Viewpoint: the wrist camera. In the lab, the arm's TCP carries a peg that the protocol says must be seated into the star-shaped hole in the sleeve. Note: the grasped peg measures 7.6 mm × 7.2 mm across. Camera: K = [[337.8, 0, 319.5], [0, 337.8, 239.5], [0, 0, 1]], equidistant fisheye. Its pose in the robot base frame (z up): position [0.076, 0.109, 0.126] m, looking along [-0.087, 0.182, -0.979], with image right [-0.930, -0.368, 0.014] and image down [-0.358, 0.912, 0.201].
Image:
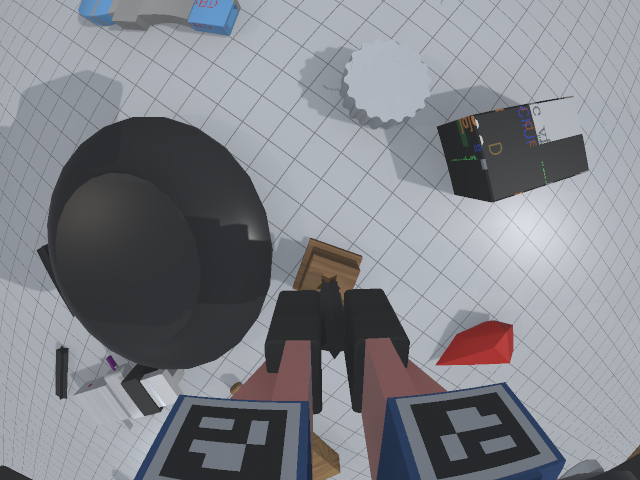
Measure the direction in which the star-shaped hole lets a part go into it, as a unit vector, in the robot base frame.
[0.00, 0.00, -1.00]

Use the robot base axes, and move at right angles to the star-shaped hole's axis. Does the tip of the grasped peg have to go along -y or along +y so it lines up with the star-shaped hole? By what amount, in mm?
+y, 0.2 mm

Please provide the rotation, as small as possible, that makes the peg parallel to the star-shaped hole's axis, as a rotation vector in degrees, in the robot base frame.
[0, 0, 0]

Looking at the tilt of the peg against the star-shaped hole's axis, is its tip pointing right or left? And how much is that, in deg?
0 degrees

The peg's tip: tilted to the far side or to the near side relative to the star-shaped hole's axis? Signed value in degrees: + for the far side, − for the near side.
0
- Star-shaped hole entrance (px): (328, 285)
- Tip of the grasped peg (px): (329, 289)
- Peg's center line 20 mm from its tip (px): (332, 315)
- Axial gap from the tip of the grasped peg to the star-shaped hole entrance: 5.4 mm
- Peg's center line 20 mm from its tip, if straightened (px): (332, 315)
